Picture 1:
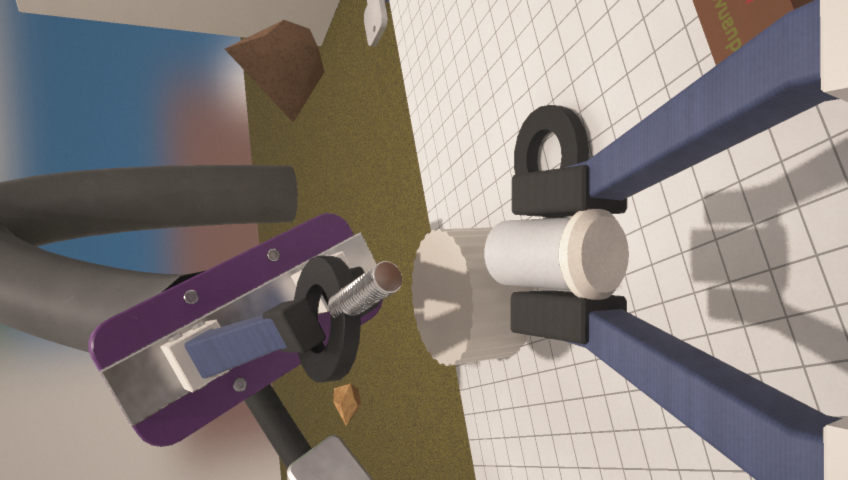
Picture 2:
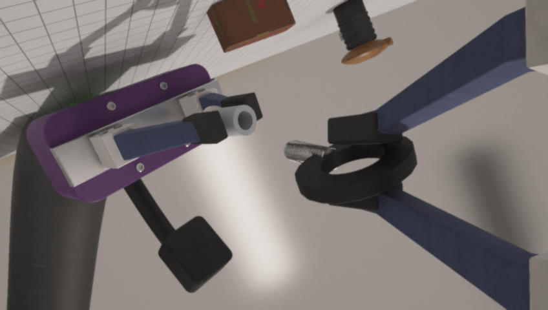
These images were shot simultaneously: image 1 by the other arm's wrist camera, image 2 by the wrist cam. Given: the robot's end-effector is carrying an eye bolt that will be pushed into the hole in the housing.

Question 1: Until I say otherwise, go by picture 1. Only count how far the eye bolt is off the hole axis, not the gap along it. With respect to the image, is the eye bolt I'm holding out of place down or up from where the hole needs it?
down
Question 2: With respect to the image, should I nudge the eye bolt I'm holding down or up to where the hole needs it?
up
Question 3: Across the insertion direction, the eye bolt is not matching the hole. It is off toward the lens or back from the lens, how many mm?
Toward the lens, 11 mm.
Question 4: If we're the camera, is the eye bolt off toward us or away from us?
toward us
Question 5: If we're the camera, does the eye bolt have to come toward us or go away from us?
away from us
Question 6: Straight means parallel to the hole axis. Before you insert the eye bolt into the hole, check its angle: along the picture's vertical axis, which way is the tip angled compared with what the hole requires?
Up
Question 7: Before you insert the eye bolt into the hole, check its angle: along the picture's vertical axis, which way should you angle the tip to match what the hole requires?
Down
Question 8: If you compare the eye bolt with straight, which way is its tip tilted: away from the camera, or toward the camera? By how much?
Toward the camera, 3 degrees
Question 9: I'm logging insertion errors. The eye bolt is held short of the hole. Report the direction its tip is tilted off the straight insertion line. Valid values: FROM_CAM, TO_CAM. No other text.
TO_CAM
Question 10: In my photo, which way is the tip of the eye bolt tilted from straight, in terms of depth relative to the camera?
Toward the camera
